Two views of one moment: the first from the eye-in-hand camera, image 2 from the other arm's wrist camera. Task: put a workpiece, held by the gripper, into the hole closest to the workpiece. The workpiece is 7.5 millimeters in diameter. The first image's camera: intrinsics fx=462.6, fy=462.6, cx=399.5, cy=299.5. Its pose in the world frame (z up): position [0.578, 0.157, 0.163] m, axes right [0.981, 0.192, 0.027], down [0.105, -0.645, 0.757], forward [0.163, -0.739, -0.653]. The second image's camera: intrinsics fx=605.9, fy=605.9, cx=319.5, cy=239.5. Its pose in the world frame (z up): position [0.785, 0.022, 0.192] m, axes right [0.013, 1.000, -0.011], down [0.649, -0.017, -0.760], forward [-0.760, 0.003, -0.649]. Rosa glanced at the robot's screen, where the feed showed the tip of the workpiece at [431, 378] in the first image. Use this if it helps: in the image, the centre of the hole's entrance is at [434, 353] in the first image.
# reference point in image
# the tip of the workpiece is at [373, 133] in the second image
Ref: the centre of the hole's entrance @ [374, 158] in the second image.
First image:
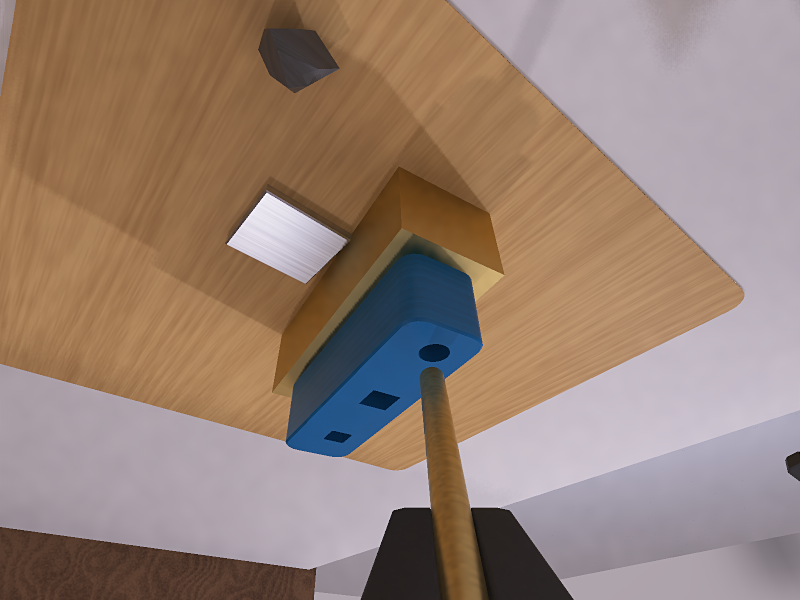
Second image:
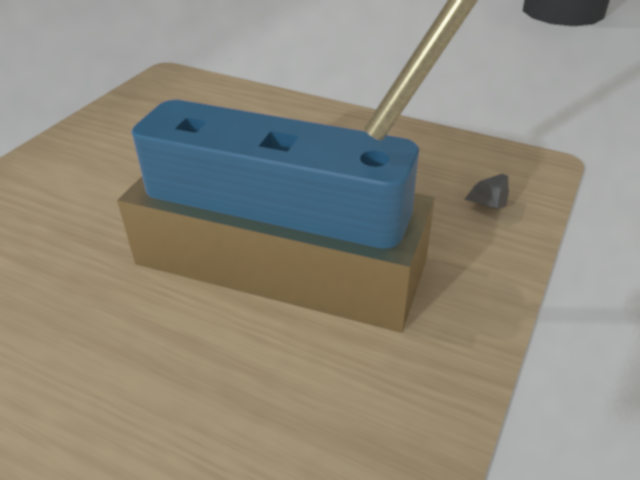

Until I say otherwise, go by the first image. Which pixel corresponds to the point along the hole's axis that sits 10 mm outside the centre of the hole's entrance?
[436, 381]
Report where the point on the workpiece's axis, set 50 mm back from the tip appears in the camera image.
[448, 493]
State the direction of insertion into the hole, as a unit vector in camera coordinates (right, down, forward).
[-0.03, -0.76, 0.65]
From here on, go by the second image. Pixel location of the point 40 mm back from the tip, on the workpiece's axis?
[447, 23]
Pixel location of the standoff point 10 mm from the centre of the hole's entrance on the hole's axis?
[376, 132]
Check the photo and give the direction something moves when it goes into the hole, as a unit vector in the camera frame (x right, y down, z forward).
[0.01, 0.76, 0.65]
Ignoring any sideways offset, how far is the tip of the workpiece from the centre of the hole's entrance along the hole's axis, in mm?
8.8 mm
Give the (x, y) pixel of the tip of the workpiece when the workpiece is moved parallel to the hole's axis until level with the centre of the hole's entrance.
[372, 156]
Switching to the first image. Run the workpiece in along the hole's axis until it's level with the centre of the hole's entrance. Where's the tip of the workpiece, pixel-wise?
[429, 354]
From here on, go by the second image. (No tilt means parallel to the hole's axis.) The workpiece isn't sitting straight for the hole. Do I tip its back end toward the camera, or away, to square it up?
Toward
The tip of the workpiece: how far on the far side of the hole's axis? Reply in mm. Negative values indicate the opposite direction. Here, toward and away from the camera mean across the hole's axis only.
1.2
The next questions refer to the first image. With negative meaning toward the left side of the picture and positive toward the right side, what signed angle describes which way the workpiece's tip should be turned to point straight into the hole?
+2°
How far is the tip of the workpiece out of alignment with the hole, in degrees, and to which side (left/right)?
2 degrees, left
